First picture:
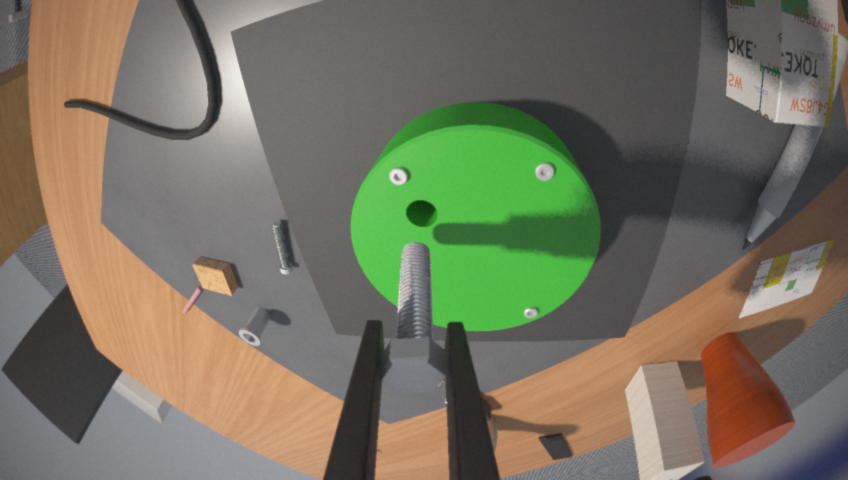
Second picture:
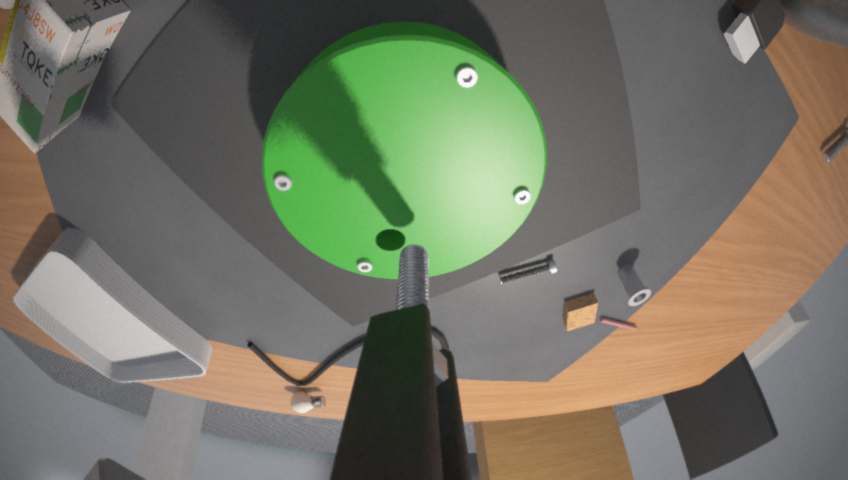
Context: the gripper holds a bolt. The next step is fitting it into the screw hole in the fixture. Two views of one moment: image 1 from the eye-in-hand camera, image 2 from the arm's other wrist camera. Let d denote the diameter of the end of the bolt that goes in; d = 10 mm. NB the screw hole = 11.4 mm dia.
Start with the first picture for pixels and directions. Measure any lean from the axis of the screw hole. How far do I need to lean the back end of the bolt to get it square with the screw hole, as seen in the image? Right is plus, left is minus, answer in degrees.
-8°
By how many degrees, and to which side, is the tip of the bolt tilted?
8° to the left
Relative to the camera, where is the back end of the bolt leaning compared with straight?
Toward the camera
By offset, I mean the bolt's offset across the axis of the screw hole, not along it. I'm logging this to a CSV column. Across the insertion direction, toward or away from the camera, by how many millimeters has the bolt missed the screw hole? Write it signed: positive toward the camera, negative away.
-8.6
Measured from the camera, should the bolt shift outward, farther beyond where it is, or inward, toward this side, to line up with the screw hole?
Inward
